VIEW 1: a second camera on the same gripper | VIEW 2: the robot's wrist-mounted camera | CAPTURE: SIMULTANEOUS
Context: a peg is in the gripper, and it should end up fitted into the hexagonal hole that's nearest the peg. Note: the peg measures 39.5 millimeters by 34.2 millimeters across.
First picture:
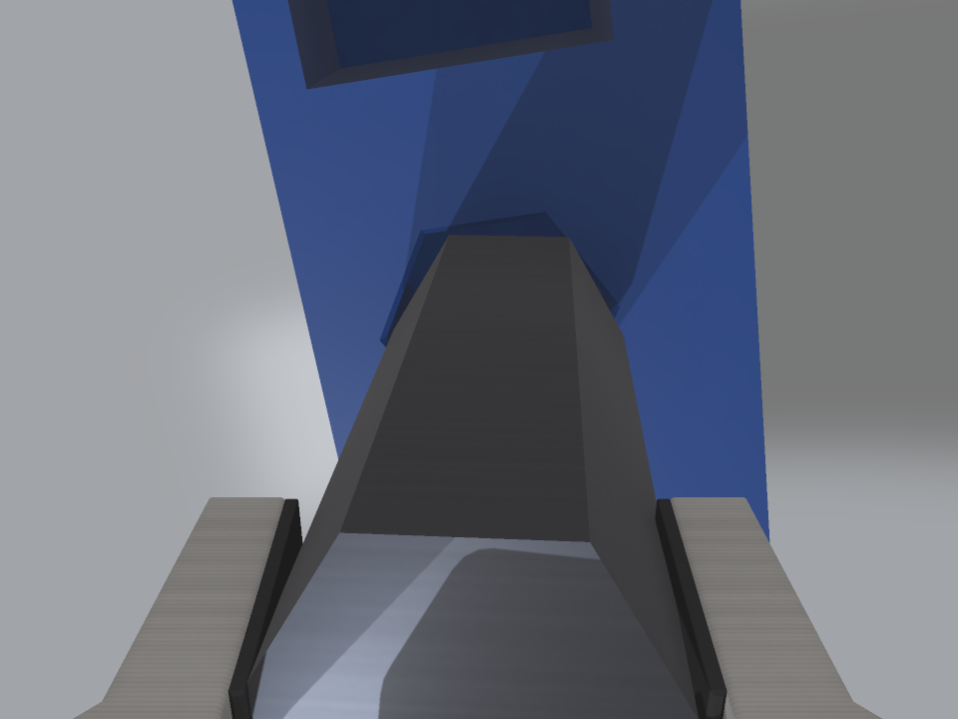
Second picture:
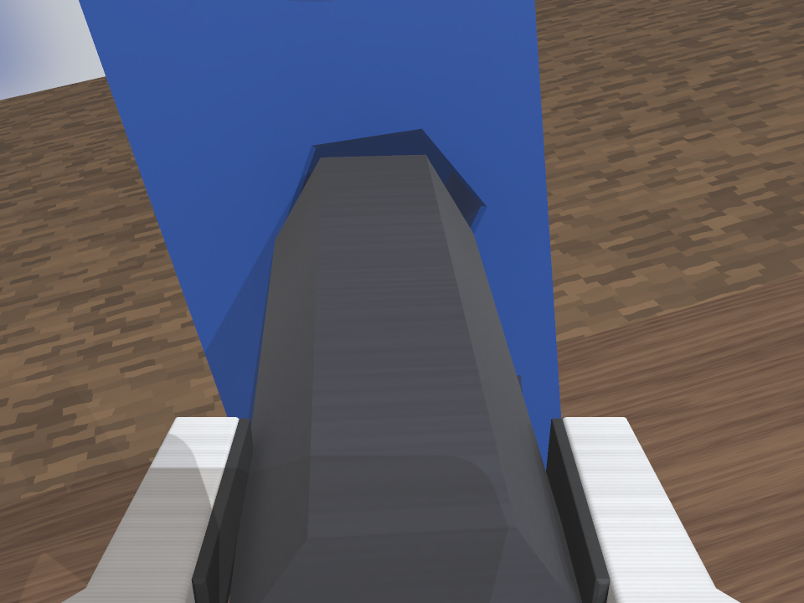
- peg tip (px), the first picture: (507, 333)
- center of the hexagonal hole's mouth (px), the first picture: (498, 323)
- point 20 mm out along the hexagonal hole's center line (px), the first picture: (499, 365)
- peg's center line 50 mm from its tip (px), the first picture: (491, 474)
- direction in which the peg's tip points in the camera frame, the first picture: [0.07, -0.38, 0.92]
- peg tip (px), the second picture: (374, 236)
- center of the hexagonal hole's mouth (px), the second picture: (382, 222)
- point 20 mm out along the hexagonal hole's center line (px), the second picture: (382, 272)
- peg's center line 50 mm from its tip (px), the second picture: (389, 395)
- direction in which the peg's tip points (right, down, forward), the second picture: [-0.07, -0.54, 0.84]
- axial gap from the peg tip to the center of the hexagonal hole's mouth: 6 mm
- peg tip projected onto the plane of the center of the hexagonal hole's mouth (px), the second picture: (375, 223)
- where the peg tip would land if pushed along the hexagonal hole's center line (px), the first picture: (507, 322)
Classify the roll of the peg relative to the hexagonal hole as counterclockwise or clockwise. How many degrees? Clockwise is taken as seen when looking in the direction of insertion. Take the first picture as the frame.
clockwise, 9°
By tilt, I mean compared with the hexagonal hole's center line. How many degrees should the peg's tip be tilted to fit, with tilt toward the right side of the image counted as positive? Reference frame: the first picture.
-3°
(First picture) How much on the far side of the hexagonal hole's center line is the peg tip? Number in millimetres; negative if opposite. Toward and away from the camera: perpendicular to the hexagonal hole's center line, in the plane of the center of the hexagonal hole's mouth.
0
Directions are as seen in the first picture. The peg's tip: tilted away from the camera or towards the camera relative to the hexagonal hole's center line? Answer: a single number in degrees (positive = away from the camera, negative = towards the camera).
0
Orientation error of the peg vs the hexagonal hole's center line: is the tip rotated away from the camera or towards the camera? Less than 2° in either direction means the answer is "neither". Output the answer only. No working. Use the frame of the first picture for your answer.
neither
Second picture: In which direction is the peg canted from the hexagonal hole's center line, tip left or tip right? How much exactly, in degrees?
left, 3°
